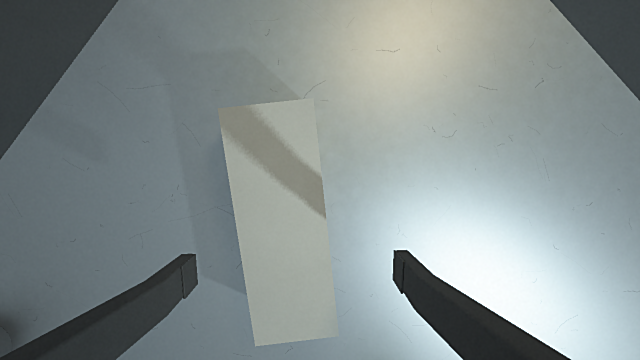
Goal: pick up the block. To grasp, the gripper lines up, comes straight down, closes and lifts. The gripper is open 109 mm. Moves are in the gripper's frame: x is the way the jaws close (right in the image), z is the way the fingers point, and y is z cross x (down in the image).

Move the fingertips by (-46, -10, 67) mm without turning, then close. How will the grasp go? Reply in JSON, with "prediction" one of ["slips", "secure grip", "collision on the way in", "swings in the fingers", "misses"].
{"prediction": "collision on the way in"}

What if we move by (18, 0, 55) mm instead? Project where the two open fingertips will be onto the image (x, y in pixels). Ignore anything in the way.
(252, 233) and (392, 231)

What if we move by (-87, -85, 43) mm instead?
(86, 120) and (250, 120)

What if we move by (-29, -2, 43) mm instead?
(183, 237) and (335, 235)

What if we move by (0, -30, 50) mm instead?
(225, 196) and (373, 195)
